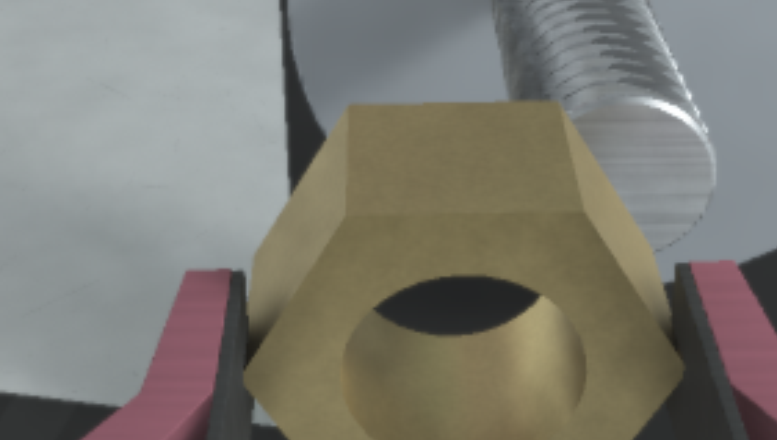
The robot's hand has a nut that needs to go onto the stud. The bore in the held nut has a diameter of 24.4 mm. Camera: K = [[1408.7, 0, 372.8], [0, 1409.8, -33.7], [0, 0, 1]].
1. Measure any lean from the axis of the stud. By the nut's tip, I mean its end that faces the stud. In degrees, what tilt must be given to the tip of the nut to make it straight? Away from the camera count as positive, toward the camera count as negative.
+3°
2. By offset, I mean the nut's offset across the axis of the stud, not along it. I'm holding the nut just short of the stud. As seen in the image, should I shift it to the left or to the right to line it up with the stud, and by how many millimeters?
To the right, 21.0 mm
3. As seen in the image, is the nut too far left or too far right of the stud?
Too far left
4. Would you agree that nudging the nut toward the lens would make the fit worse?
Yes
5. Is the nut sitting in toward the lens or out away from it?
in
